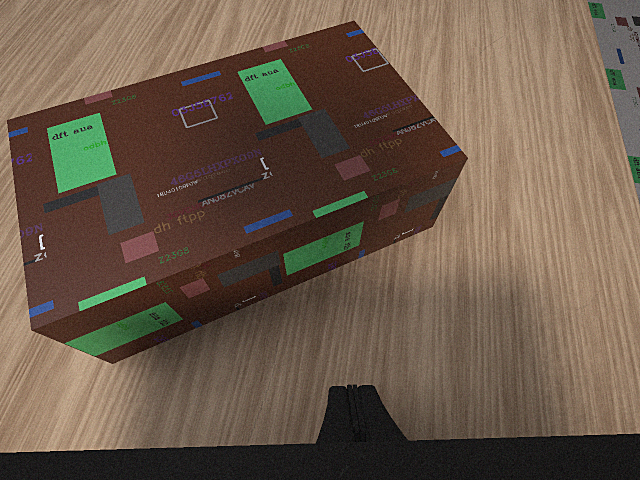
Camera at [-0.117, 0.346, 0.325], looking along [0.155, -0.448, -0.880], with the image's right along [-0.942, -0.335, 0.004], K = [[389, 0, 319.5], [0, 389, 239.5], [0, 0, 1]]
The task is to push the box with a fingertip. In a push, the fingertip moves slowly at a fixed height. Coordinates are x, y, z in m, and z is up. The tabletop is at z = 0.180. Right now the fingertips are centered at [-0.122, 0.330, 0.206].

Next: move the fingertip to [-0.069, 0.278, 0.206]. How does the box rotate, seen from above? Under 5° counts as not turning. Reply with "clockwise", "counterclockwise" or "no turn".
no turn

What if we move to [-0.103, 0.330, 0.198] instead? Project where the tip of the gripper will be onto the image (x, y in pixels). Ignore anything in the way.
[293, 377]

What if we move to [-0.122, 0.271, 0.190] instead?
[394, 248]

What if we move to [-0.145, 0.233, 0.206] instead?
[485, 163]

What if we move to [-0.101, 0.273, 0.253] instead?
[354, 116]

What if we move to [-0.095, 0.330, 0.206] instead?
[265, 362]

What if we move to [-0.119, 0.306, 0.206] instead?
[368, 315]
